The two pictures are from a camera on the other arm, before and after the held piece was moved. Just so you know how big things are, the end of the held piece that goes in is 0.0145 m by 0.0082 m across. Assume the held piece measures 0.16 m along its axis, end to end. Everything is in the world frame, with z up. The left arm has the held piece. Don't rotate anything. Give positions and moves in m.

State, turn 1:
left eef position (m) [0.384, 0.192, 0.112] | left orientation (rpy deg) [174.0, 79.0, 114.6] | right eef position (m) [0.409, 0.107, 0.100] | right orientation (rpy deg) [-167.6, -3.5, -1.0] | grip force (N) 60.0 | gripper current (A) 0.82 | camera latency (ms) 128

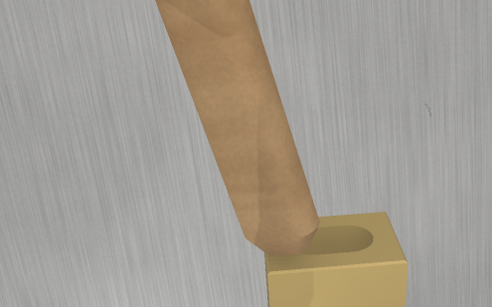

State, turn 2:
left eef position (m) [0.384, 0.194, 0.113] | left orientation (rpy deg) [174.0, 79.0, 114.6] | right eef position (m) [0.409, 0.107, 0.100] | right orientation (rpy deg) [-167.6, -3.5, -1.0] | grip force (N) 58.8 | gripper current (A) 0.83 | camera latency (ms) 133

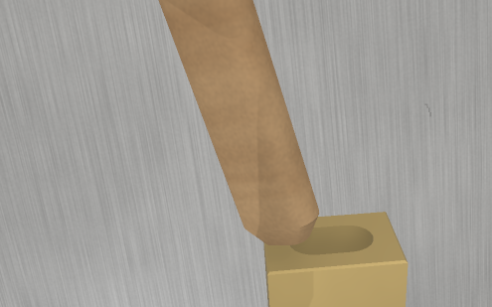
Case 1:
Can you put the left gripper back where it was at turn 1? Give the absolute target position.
[0.384, 0.192, 0.112]
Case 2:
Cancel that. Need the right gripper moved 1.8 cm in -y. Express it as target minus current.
[0.000, -0.018, 0.000]
